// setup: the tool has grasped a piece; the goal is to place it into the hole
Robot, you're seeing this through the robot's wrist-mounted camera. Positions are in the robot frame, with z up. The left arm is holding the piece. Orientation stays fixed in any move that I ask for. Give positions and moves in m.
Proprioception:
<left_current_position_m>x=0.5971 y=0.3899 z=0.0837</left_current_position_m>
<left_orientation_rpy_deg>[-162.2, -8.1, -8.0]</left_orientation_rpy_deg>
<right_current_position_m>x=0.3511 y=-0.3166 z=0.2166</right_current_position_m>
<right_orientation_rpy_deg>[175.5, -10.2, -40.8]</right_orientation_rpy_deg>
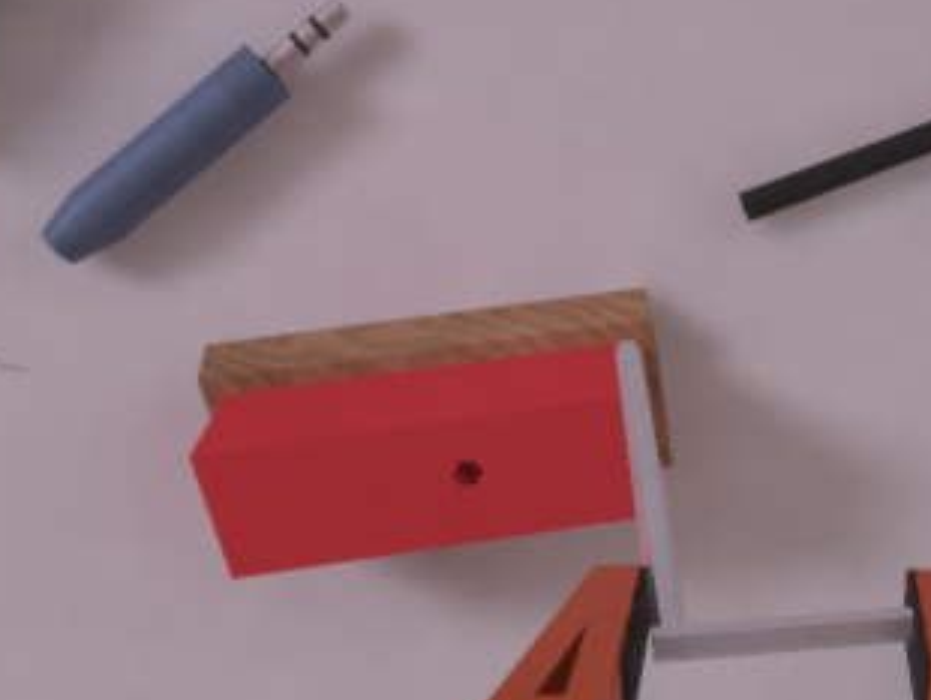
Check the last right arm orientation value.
[175.5, -10.2, -40.8]
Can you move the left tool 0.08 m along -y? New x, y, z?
x=0.5971 y=0.3099 z=0.0837
